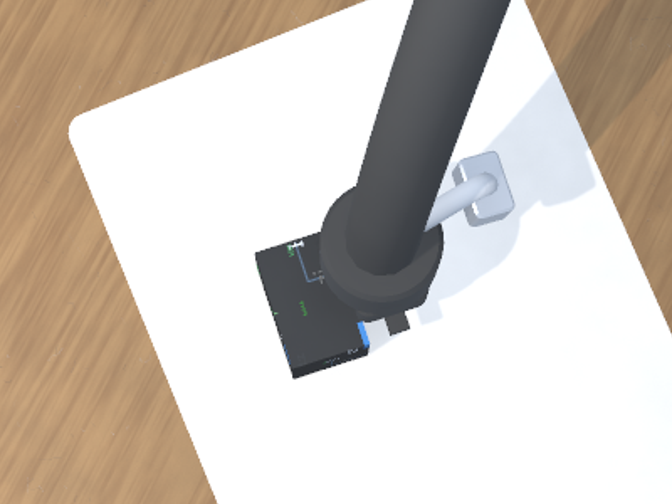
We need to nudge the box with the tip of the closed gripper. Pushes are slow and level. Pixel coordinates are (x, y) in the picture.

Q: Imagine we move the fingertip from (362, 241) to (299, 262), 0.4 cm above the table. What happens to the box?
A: It slides, and turns counterclockwise by about 25° (seen from above).
